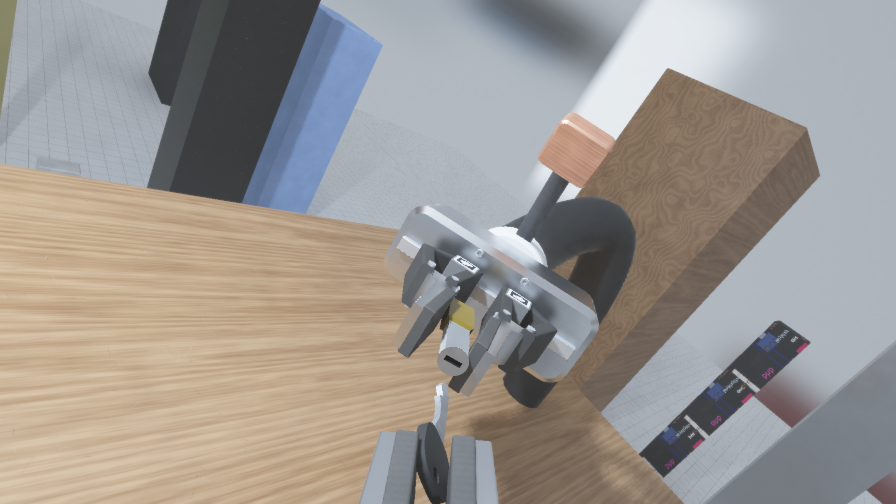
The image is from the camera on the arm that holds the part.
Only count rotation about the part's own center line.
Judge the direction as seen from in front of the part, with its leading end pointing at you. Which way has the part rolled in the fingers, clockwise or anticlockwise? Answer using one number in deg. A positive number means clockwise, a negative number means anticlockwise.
25
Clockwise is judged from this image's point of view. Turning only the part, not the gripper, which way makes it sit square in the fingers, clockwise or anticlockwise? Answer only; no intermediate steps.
Clockwise
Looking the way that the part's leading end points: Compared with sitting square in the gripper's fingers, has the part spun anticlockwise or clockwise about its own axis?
Anticlockwise
